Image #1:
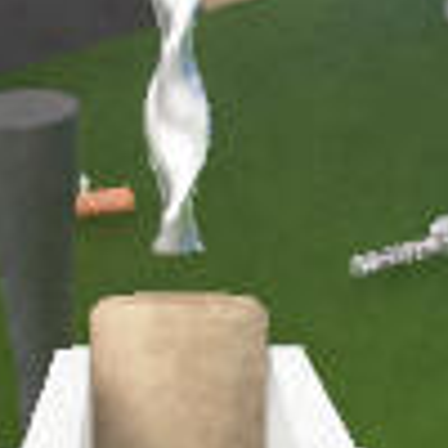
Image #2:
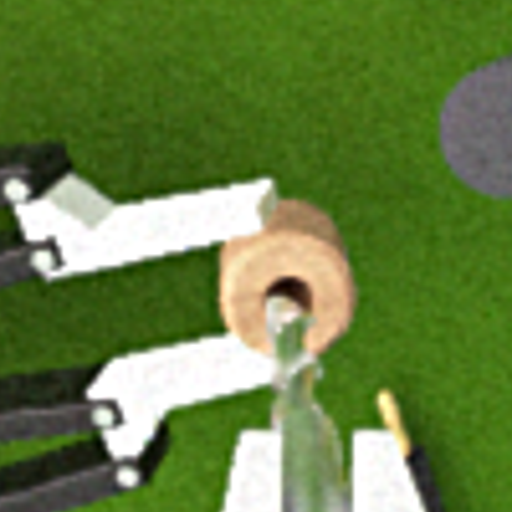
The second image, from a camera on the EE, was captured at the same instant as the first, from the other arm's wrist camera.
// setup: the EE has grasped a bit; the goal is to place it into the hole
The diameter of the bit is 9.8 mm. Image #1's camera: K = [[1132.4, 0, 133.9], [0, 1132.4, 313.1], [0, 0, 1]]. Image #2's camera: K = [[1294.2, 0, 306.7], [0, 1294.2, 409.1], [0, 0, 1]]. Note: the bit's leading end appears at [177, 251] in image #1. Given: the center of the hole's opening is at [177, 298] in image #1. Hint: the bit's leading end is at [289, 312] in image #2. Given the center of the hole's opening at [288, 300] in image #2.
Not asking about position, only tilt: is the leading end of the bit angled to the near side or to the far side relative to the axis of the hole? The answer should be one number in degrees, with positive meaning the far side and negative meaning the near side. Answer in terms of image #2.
0.0
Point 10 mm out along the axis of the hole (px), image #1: [177, 232]
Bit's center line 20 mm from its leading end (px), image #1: [177, 117]
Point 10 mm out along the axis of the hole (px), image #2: [290, 317]
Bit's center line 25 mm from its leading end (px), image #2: [295, 358]
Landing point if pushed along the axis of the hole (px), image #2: [288, 300]
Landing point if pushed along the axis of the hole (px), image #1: [177, 298]
